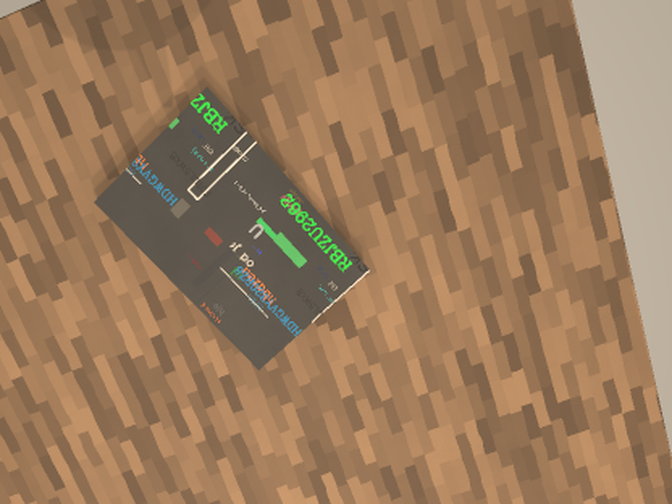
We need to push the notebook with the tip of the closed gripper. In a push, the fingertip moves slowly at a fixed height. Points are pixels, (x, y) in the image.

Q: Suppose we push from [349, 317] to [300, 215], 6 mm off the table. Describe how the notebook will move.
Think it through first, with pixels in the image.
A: In the image, it goes mostly up.
The center of mass is at [234, 236].
The push's line passes right of the center of mass.
Pushing up, right of the center of mass, turns it counterclockwise.
Answer: It slides, and turns counterclockwise by about 25° (seen from above).
